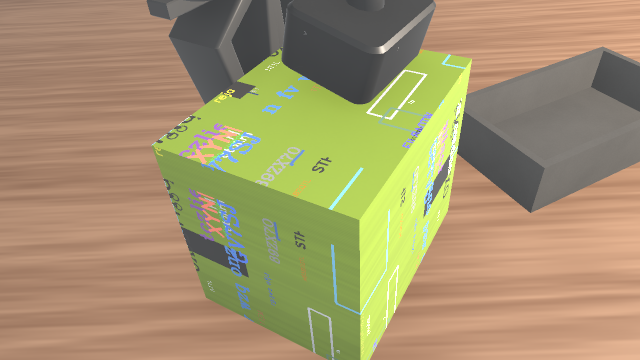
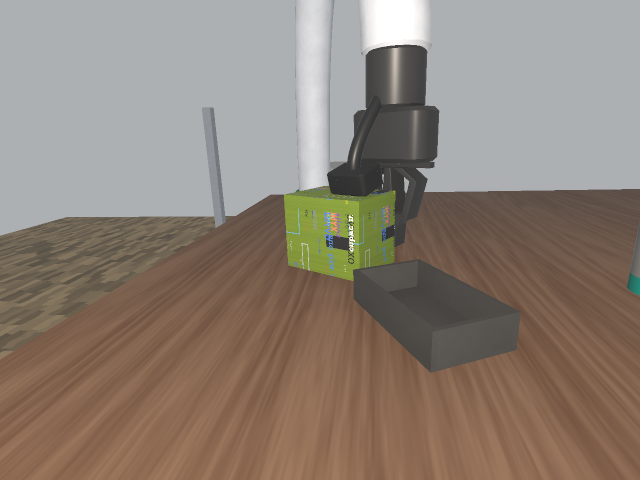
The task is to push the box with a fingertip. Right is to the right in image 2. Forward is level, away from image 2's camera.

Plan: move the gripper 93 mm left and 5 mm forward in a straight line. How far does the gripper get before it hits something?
About 9 mm
